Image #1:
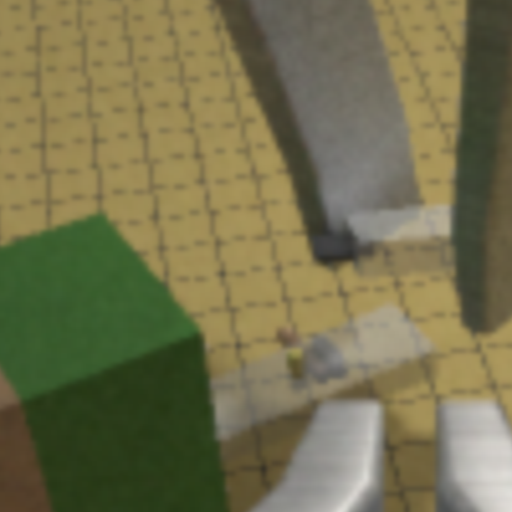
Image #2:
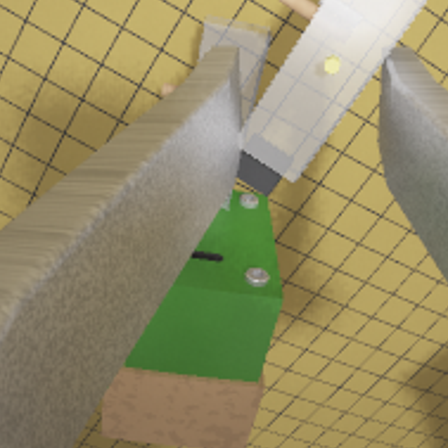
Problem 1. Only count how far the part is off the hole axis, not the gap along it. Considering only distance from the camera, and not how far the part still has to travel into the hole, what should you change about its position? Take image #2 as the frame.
Move it farther from the camera

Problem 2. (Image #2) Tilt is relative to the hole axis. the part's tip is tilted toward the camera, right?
yes

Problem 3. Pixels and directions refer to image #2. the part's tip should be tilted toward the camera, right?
no

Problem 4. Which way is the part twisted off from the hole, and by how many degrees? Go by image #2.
Clockwise, 16°

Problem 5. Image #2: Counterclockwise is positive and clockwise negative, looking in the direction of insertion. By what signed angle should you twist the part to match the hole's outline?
+16°

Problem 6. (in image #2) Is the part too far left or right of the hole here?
right

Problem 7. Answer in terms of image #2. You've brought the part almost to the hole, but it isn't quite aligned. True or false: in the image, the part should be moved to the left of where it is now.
True

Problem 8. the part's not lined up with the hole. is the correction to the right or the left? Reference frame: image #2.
to the left

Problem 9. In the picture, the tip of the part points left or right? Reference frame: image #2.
left

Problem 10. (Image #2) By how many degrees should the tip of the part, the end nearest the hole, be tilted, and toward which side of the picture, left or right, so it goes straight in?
20° to the right

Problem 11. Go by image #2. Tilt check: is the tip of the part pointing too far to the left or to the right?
left
